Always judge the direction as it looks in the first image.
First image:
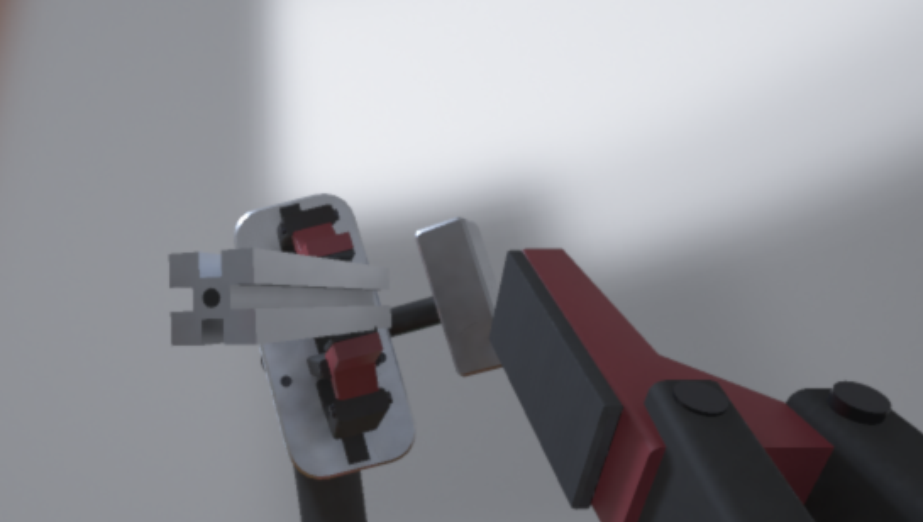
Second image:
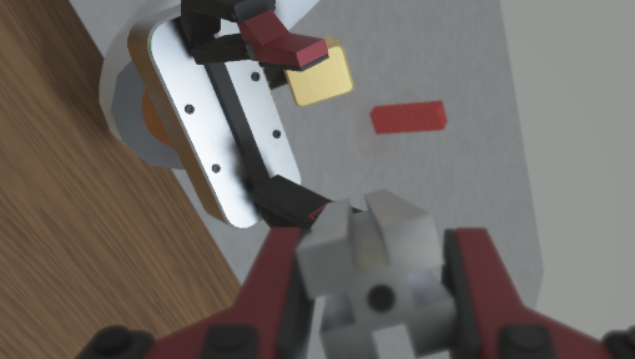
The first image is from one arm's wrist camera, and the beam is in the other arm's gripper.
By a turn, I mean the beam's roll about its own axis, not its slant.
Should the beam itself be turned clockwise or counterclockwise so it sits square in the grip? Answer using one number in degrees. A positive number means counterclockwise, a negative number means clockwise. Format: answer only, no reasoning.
14.5
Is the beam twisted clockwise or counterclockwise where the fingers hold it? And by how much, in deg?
14.5° clockwise
